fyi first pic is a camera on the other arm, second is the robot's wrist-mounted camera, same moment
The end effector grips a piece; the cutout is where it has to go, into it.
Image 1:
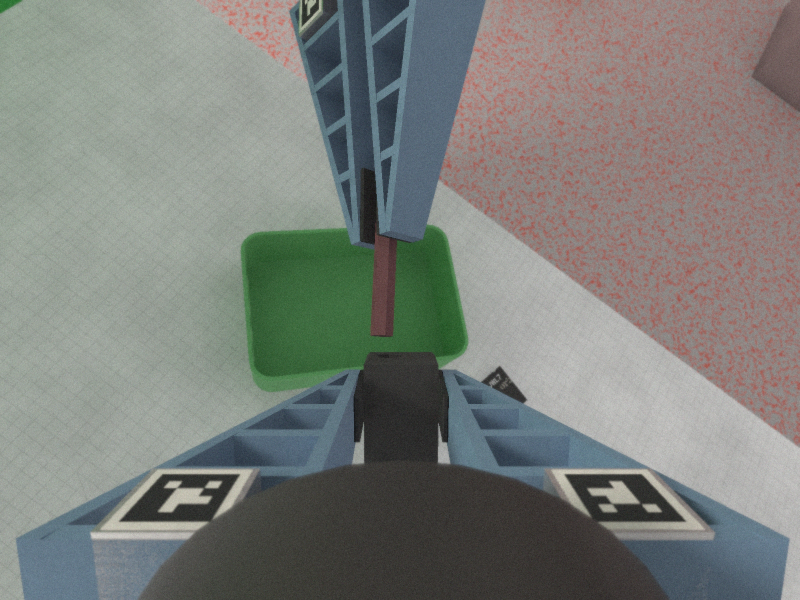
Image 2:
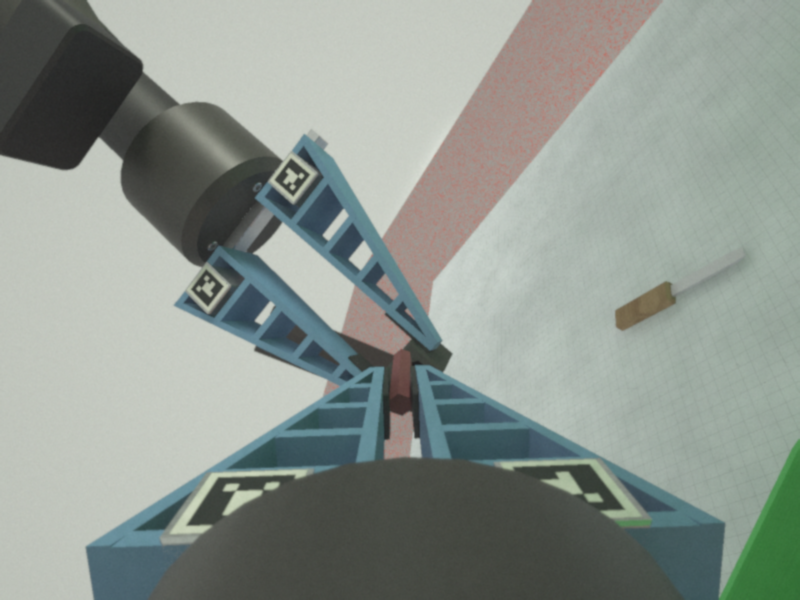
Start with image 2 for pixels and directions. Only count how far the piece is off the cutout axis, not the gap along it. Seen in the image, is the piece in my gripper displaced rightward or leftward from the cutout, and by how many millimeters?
Leftward, 4.3 mm

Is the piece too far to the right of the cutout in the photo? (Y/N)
N

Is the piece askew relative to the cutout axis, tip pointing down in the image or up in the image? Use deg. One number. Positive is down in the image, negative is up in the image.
-10

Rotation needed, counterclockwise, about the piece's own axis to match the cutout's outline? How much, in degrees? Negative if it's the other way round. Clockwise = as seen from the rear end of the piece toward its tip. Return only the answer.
-20

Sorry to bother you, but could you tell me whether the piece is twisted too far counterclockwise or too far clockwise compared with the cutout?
Counterclockwise

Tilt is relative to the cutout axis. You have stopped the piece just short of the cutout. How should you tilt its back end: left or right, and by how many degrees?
Left, 8°

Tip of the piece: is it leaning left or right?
Left.

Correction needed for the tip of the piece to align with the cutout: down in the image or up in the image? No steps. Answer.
down
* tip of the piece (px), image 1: x=381, y=335
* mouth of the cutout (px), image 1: x=388, y=355
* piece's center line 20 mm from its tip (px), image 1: x=384, y=273
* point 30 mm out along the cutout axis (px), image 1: x=388, y=264
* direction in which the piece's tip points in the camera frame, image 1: [-0.04, 0.99, -0.16]
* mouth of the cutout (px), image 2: x=416, y=370
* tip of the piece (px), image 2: x=402, y=357
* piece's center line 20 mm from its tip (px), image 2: x=401, y=375
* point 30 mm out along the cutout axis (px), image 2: x=404, y=385
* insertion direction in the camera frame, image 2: [0.17, -0.02, 0.99]
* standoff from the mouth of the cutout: 0.76 cm
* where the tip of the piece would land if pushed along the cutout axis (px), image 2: x=405, y=355
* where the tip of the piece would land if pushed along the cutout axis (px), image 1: x=381, y=359

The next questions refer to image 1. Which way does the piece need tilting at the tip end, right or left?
Right
